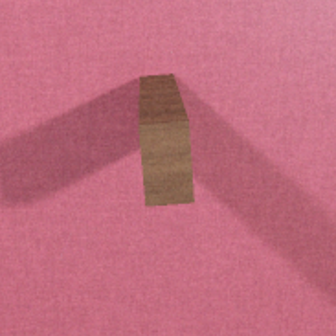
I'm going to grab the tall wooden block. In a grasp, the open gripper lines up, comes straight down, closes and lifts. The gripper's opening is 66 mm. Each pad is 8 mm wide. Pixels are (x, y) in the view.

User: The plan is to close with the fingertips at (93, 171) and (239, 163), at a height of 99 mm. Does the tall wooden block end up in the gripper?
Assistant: Yes.
